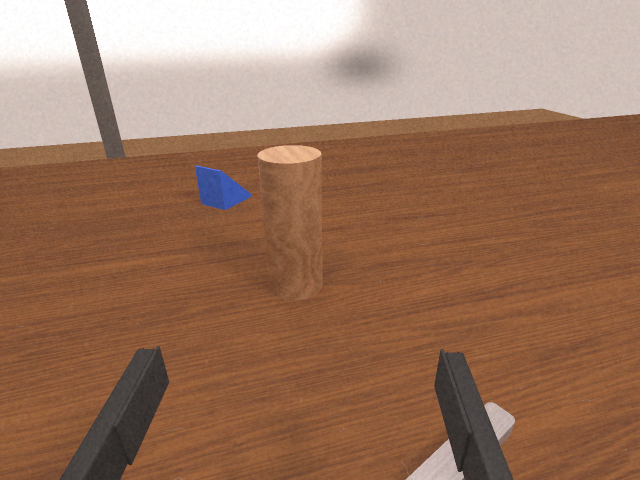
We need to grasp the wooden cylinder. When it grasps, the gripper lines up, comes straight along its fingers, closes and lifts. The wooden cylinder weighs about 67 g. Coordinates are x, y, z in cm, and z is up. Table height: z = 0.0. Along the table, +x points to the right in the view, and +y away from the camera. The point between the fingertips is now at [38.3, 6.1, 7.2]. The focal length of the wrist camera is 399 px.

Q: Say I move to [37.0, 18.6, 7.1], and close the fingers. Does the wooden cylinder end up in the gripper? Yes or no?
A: No

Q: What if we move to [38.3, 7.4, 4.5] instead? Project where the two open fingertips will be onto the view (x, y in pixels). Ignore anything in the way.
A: [190, 389] and [418, 393]

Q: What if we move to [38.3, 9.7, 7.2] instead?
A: [195, 296] and [413, 298]
